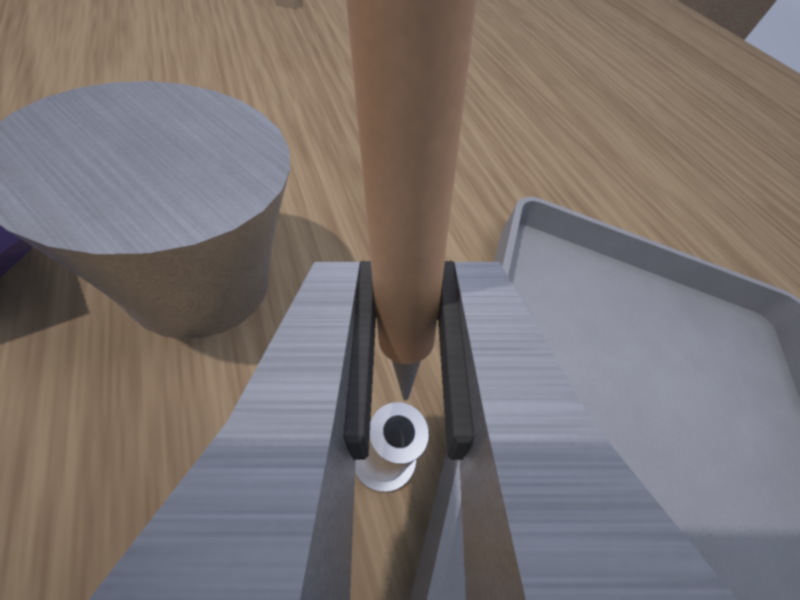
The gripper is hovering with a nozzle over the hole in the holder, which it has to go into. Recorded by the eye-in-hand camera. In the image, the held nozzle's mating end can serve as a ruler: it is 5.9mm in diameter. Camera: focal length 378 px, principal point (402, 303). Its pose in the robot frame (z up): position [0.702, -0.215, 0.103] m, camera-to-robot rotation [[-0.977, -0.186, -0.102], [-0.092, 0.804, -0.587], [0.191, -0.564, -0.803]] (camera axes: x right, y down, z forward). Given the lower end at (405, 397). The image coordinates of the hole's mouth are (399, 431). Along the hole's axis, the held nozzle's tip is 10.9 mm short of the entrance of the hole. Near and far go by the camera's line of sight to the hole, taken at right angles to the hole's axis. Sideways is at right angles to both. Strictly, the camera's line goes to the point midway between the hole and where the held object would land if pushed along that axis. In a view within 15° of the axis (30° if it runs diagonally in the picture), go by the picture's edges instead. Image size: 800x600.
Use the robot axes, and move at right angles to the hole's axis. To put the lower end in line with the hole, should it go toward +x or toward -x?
-x
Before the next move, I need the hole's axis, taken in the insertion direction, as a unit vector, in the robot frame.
[0.00, 0.00, -1.00]
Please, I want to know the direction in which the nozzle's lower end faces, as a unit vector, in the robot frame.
[-0.20, 0.03, -0.98]
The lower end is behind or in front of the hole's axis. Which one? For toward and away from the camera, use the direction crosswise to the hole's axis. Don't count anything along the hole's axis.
Behind
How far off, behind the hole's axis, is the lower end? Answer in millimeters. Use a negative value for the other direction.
2.4
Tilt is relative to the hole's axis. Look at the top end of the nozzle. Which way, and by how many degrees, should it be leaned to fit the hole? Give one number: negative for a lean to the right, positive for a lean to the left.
-11°
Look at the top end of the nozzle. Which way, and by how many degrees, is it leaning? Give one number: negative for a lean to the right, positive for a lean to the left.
+11°
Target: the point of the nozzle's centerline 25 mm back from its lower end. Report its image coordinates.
(406, 323)
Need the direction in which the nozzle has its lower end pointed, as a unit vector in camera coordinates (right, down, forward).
[0.00, 0.61, 0.79]
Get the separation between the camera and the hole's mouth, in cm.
8.4 cm
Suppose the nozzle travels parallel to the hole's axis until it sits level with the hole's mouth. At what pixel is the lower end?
(395, 416)
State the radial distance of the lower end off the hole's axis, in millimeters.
3.3 mm
